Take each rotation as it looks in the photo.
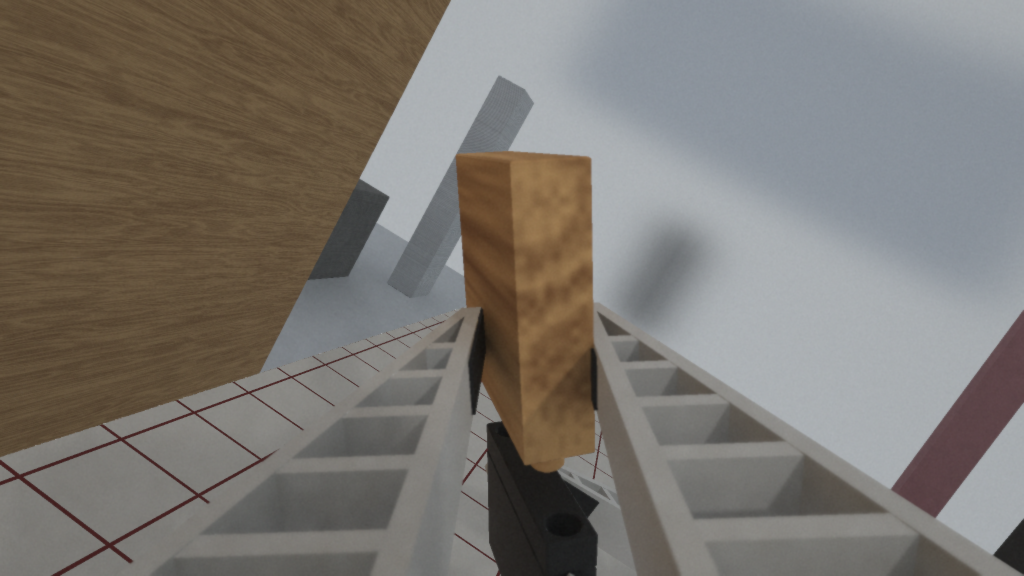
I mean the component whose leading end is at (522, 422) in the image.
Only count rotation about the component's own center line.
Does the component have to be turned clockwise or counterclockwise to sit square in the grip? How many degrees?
Clockwise, 15.3 degrees
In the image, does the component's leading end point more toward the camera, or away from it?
Away
